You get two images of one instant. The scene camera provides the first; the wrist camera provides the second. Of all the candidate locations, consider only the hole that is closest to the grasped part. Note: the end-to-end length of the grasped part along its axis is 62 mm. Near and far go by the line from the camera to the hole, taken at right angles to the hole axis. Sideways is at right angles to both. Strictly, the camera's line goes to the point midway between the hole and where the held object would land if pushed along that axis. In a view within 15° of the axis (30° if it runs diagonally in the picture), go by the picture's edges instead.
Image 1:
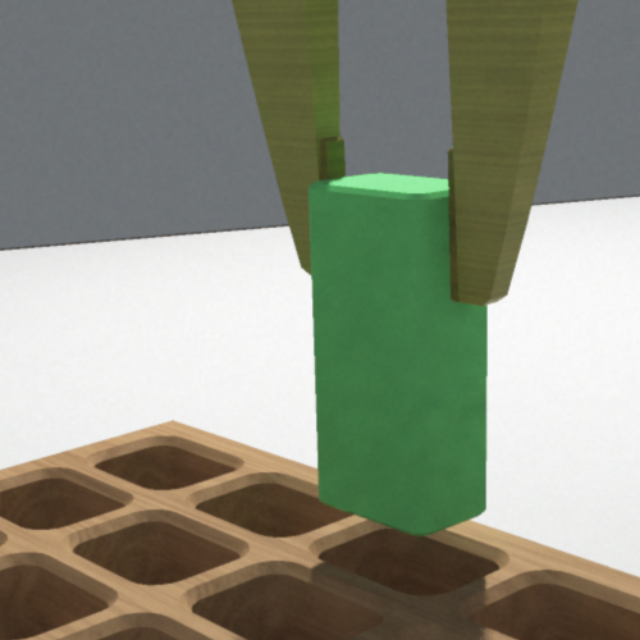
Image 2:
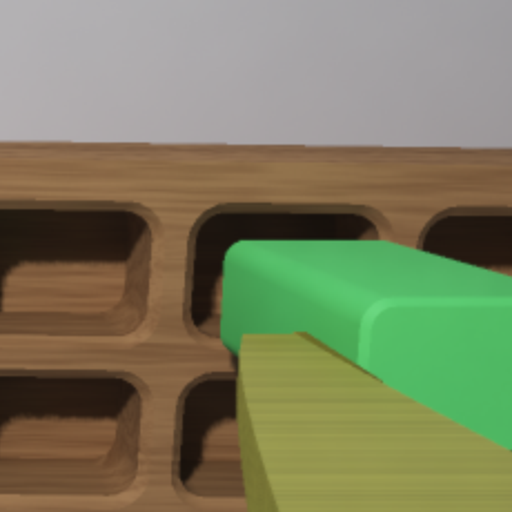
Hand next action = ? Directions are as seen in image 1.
It's lined up and straight, so push it straight in.
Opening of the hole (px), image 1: (407, 553)
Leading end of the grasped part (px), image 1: (401, 507)
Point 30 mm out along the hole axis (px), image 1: (402, 408)
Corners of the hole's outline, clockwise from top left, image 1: (306, 548), (390, 515), (511, 558), (426, 596)
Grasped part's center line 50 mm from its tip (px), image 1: (397, 251)
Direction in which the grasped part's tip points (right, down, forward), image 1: [0.02, 0.95, 0.31]
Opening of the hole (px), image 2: (287, 278)
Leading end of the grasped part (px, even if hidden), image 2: (307, 296)
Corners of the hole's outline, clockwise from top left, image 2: (200, 213), (386, 215), (373, 342), (191, 339)
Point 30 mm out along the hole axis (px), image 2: (350, 311)
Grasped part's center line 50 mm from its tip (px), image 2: (436, 357)
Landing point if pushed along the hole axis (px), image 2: (288, 285)
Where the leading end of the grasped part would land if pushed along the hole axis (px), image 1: (402, 555)
